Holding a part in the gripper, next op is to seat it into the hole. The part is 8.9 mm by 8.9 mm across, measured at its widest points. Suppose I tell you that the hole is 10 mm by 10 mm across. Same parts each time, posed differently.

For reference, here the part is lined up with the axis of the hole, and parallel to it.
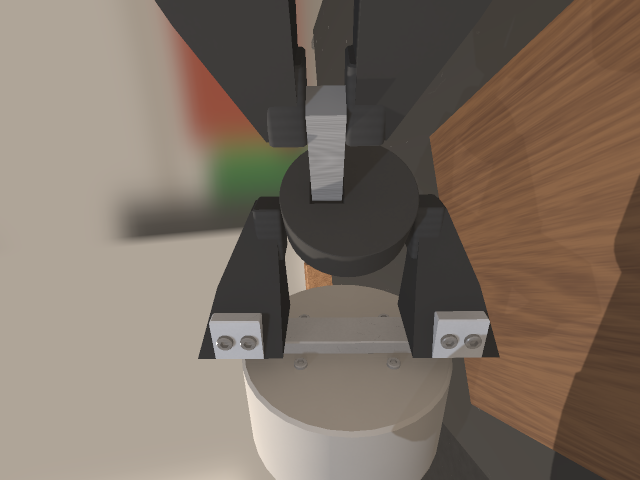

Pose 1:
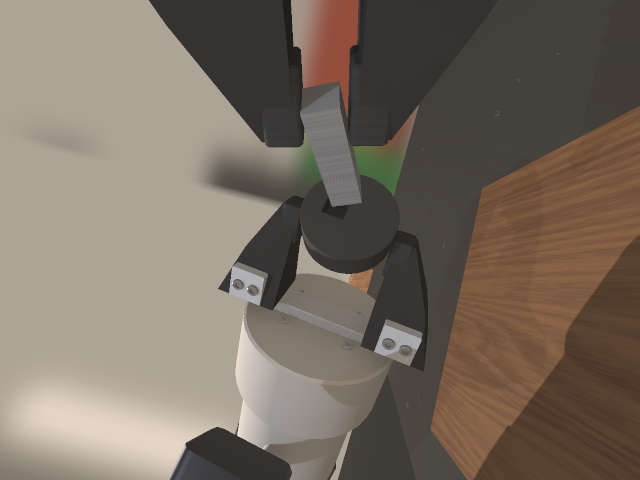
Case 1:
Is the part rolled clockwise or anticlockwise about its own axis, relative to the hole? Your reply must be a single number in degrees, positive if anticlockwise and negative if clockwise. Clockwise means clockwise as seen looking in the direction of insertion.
+22
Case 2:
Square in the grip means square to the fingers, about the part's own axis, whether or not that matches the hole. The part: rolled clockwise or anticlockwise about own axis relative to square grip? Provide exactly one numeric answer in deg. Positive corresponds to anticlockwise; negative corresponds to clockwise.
-1
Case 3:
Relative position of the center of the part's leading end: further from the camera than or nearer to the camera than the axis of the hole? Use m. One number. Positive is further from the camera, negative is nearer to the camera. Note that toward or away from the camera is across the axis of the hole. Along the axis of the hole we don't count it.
-0.0213
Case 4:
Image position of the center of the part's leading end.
[346, 192]
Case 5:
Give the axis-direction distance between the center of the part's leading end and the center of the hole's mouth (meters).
0.0434 m

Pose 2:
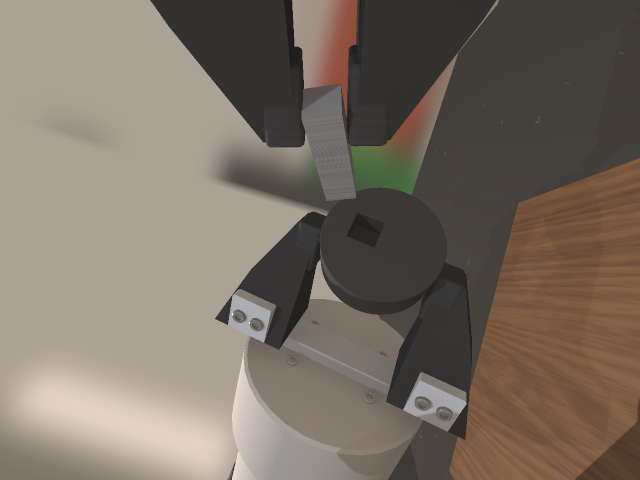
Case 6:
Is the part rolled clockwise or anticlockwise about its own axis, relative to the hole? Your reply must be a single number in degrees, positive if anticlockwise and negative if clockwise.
+25
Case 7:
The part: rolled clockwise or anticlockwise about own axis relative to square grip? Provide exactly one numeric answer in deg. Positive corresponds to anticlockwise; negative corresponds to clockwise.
0
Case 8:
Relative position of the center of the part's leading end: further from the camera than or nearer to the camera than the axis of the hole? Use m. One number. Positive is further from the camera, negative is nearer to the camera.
+0.0039
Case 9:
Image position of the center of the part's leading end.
[341, 186]
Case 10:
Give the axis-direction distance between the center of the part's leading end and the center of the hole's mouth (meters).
0.0178 m

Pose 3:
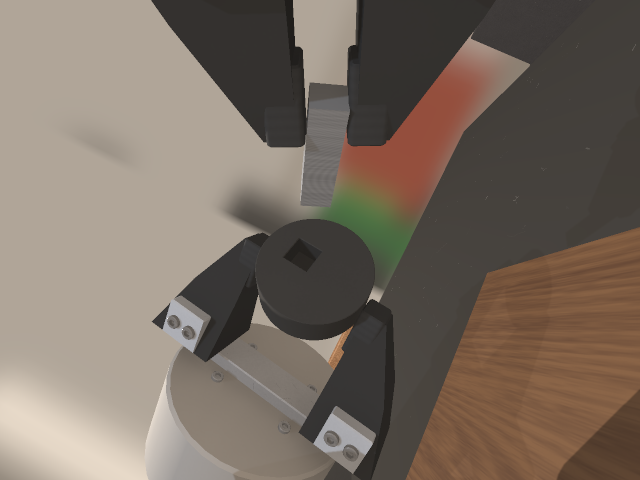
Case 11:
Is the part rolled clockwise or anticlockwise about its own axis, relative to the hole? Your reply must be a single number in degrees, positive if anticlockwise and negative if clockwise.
+33
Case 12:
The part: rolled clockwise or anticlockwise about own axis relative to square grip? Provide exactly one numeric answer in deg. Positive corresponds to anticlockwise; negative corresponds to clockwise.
0
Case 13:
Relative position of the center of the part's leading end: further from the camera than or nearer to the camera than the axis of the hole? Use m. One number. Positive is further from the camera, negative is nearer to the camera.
+0.0038
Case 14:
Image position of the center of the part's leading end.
[315, 194]
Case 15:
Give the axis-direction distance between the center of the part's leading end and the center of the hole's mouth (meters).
0.0287 m

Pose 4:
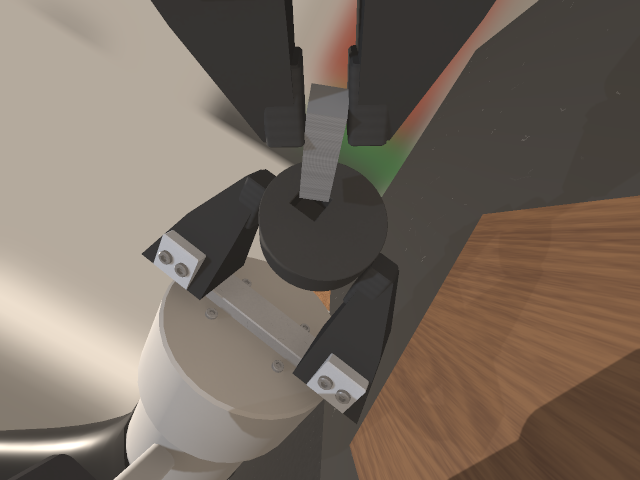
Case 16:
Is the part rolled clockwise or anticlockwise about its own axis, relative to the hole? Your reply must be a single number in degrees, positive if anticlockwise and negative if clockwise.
+29
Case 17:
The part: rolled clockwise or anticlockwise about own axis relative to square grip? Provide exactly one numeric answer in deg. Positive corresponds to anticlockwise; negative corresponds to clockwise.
-7
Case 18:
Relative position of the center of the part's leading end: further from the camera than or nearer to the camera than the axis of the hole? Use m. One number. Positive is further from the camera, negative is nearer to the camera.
+0.0003
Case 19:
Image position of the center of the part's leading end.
[315, 187]
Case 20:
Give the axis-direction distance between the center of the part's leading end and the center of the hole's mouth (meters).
0.0090 m

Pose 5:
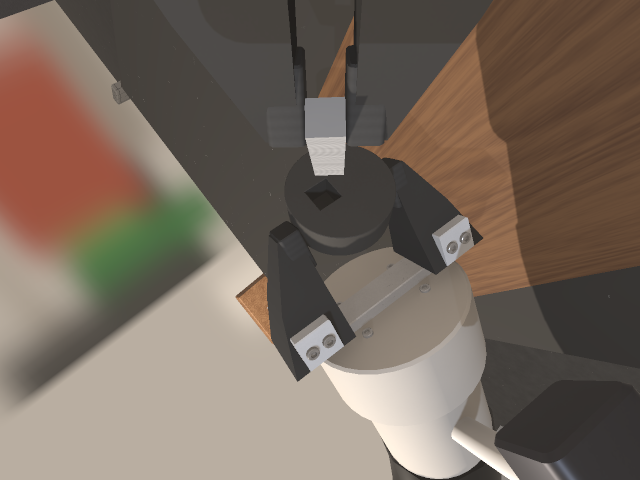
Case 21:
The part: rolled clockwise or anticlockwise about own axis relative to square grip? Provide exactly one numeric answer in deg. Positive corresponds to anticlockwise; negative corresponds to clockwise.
0
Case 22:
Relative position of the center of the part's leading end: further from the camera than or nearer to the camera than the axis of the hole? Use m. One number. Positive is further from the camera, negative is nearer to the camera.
-0.0040
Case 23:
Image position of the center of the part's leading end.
[329, 161]
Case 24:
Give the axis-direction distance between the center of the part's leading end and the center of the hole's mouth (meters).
0.0249 m
